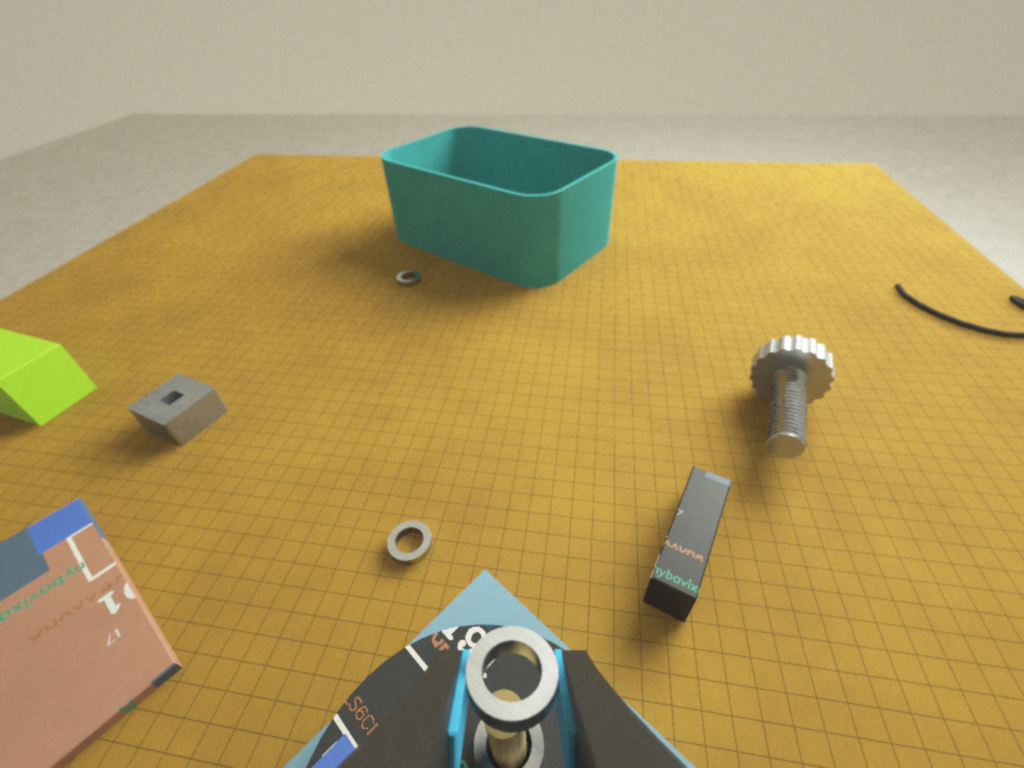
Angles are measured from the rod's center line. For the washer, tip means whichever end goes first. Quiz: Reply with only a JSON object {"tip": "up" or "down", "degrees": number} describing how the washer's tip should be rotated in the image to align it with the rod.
{"tip": "up", "degrees": 12}
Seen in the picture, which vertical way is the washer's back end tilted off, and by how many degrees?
Up, 12°
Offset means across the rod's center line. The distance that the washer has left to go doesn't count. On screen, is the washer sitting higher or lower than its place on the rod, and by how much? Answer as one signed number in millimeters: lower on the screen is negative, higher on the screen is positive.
+2.3 mm
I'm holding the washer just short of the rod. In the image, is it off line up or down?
up
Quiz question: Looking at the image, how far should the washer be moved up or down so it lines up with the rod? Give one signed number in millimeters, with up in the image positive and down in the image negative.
-2.3 mm
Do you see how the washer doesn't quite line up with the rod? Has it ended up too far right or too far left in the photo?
It's ended up too far right.
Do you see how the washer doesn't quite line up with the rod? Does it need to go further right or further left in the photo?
It needs to go further left.
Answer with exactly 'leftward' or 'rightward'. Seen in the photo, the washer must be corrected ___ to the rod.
leftward
